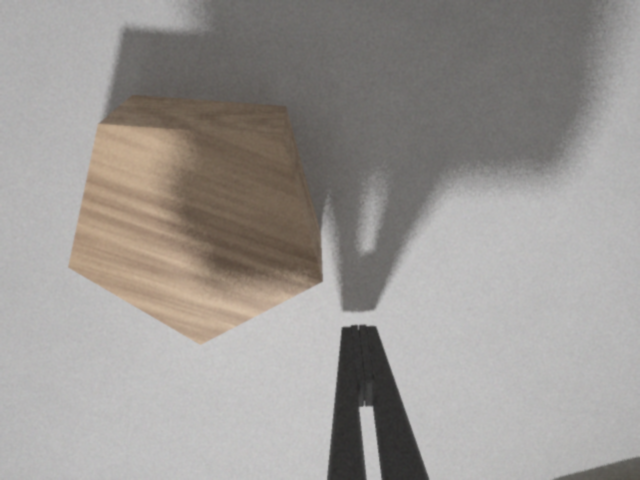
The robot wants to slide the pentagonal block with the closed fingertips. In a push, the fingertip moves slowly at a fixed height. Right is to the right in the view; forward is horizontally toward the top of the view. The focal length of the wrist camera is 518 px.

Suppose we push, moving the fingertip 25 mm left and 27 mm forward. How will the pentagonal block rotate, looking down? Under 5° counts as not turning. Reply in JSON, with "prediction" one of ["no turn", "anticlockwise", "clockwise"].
{"prediction": "no turn"}
